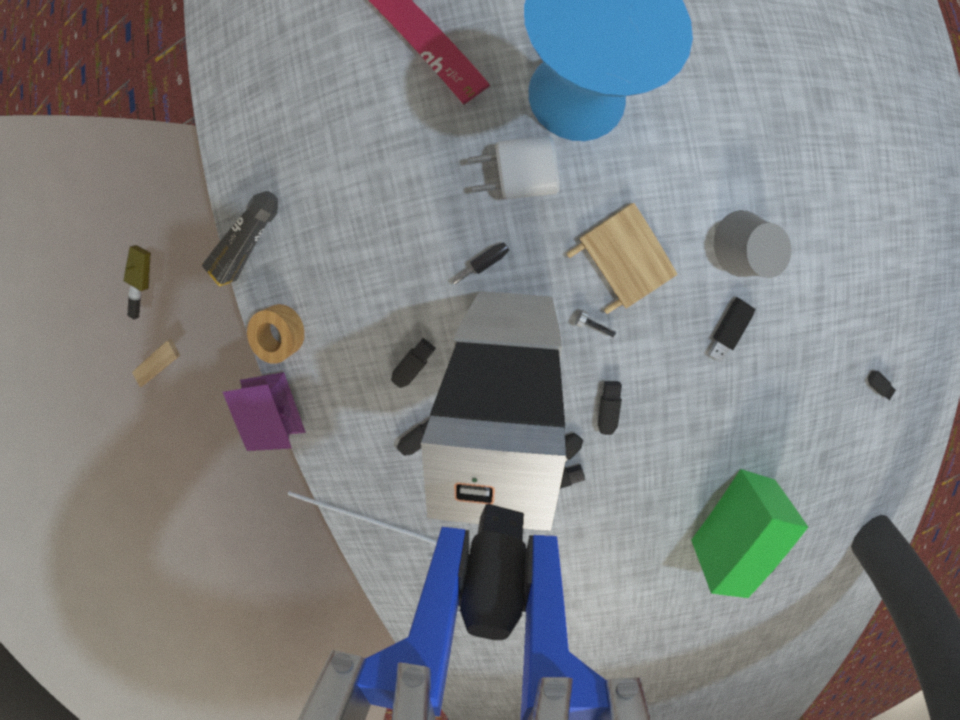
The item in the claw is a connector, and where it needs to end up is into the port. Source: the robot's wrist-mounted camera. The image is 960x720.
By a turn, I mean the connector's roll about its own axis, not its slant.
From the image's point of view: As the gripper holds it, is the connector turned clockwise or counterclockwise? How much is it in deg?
Clockwise, 14 deg

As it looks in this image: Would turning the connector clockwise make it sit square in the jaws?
No

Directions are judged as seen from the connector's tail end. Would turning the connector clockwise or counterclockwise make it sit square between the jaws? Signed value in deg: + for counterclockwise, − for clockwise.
14

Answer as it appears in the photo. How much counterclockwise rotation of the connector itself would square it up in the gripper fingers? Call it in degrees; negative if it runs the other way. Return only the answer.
14
